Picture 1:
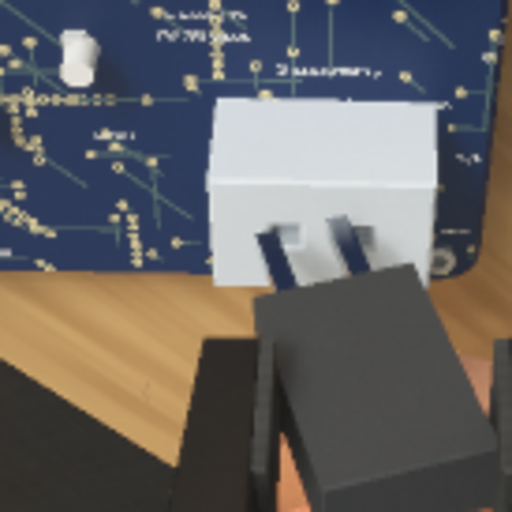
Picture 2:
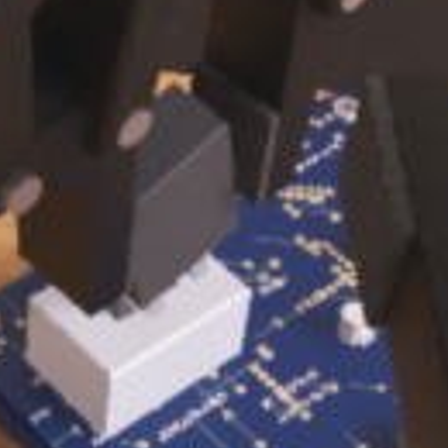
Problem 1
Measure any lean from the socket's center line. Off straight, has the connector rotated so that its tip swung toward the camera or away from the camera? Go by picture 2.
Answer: Away from the camera

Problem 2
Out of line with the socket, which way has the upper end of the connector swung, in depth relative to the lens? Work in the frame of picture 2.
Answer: Toward the lens

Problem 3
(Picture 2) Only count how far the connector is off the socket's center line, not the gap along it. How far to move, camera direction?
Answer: 1 mm away from the camera.

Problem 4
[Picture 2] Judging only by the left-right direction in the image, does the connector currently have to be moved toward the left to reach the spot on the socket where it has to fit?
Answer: Yes

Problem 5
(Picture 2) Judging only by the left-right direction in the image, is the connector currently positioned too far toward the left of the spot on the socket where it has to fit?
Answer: No

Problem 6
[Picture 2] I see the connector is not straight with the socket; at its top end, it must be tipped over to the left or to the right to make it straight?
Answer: It must be tipped to the right.
